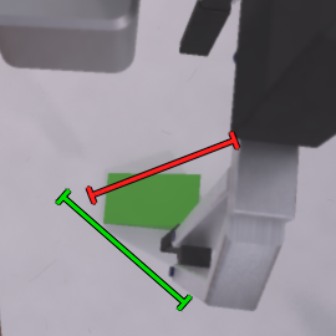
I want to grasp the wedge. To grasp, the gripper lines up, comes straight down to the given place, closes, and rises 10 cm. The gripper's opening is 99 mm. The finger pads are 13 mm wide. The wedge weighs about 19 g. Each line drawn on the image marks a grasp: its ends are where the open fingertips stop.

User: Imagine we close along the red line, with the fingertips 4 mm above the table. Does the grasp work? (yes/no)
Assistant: no
